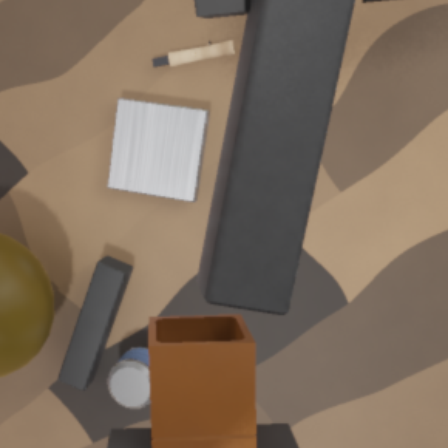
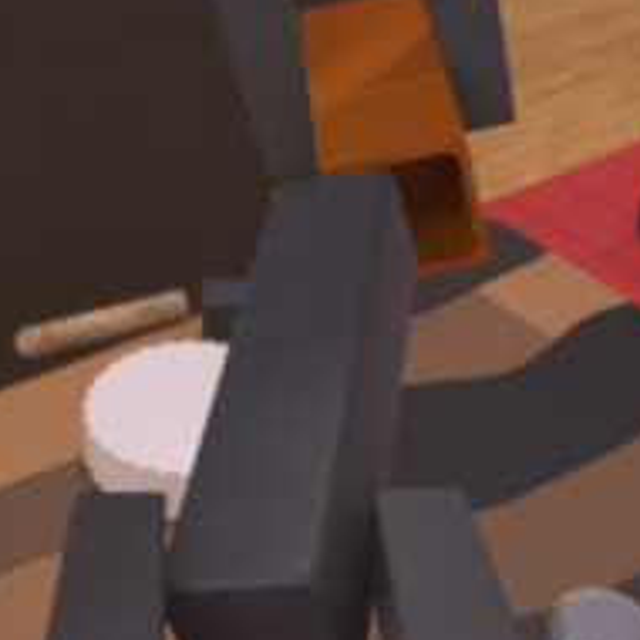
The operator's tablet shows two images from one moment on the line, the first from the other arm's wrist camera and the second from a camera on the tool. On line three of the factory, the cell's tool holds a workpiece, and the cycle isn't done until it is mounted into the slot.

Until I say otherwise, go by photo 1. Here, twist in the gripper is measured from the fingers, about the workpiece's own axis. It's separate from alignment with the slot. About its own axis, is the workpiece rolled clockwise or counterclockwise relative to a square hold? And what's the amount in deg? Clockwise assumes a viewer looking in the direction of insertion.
counterclockwise, 18 degrees
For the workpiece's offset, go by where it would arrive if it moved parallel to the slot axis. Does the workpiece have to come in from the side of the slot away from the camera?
No
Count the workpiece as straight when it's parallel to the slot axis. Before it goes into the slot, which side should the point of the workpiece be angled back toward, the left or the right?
It should be angled back toward the right.
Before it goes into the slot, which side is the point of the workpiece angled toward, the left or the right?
It's angled toward the left.
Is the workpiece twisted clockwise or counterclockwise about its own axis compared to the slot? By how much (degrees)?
counterclockwise, 2 degrees
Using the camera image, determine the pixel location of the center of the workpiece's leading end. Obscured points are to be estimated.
(239, 299)
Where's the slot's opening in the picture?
(198, 328)
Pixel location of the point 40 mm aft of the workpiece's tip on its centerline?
(286, 64)
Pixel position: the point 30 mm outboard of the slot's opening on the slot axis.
(194, 163)
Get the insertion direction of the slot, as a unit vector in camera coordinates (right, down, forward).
[0.03, 0.99, 0.14]
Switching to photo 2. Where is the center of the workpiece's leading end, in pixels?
(347, 224)
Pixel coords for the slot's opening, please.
(407, 216)
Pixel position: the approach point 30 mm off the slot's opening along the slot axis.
(442, 371)
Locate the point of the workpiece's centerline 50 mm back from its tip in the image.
(278, 545)
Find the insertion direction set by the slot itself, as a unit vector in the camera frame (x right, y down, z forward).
[0.01, -0.44, 0.90]
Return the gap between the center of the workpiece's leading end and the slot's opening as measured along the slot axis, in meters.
0.0065 m
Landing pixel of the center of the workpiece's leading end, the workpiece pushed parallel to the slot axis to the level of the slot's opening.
(342, 195)
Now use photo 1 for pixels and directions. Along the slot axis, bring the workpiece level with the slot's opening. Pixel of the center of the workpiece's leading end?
(239, 335)
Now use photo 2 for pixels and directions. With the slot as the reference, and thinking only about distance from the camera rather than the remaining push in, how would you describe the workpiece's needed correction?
Further from the camera
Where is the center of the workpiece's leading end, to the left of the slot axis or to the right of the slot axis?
left
